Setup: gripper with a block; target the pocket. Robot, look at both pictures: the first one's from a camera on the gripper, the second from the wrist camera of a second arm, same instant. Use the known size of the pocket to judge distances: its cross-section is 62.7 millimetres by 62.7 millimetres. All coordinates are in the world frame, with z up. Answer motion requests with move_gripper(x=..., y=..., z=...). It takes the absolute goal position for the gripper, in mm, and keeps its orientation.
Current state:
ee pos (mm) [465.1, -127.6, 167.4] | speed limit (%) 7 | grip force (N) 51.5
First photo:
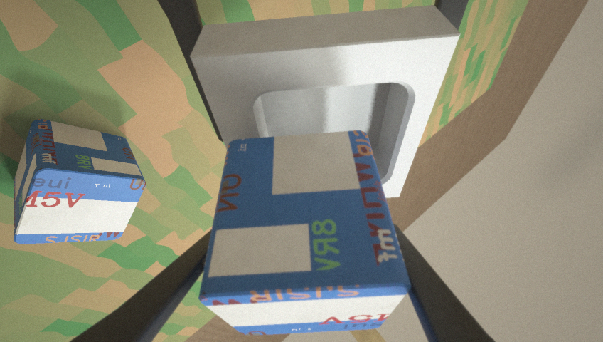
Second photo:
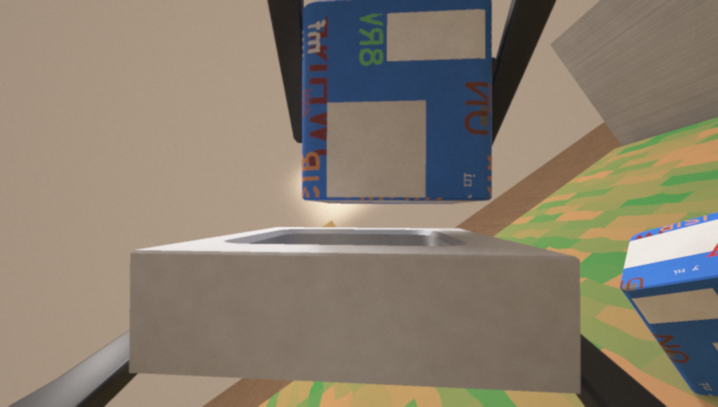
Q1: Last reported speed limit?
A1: 7%
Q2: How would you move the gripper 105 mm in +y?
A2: move_gripper(x=465.1, y=-22.6, z=167.4)
